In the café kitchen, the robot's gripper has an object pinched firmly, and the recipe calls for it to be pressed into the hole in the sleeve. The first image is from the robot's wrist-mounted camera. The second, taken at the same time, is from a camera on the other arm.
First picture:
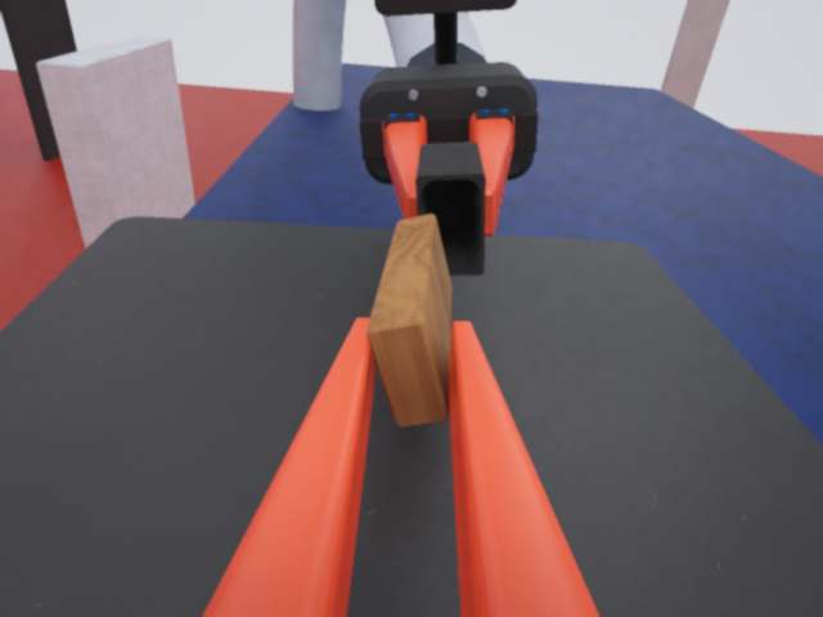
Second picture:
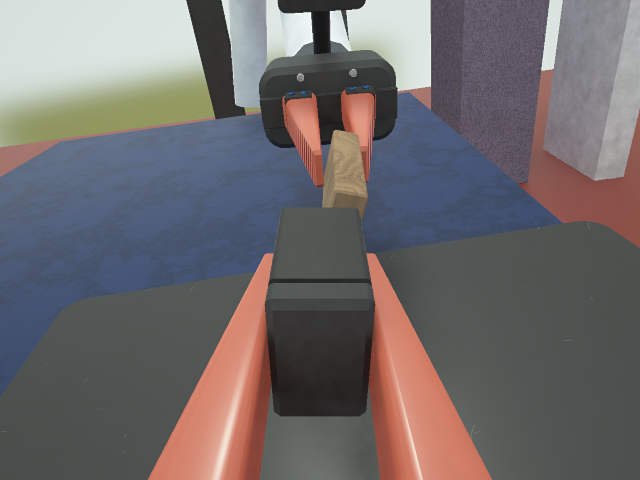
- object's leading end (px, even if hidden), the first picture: (425, 255)
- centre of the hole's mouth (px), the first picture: (451, 227)
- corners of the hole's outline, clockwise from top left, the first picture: (420, 180), (480, 178), (479, 271), (424, 272)
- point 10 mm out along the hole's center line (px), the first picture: (451, 240)
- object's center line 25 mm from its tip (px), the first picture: (419, 295)
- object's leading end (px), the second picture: (343, 225)
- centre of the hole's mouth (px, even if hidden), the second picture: (319, 260)
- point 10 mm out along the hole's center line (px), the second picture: (319, 243)
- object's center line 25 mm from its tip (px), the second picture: (342, 192)
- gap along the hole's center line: 21.1 mm
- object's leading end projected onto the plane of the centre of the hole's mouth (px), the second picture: (346, 260)
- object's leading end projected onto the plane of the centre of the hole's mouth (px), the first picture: (426, 228)
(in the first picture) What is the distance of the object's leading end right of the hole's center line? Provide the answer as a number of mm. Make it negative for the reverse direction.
-7.9
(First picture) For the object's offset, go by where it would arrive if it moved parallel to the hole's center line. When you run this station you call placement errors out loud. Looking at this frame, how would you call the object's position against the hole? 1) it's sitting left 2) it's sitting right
1
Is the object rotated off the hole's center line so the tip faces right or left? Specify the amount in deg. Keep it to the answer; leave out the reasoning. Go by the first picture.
1° right
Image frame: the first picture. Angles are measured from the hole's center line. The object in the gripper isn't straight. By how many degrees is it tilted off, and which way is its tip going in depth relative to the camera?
2°, tip away from the camera
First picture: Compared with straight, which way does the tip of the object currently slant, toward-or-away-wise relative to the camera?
Away from the camera
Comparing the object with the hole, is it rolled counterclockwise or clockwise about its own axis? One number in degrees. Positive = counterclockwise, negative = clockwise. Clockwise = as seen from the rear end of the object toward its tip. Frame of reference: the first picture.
11
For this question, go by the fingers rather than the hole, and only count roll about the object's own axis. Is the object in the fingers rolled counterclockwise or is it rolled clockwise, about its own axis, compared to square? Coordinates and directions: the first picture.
counterclockwise
